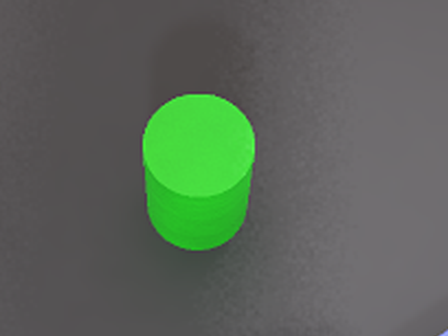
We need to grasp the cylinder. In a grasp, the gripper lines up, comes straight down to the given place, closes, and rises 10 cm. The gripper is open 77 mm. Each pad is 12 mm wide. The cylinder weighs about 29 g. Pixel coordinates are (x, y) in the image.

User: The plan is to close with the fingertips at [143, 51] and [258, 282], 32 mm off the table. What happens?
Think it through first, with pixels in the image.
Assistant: Way in: clear.
The fingers overlap it by 13 mm from their tips.
Width at the pads: 29 mm
Once gripped, the pads press on it head-on.
Weight: about 29 g
Center of mass: [198, 175], 0 mm horizontally from the middle of where it's gripped
The pads can hold that.
Answer: It's held firmly, and lifts cleanly.
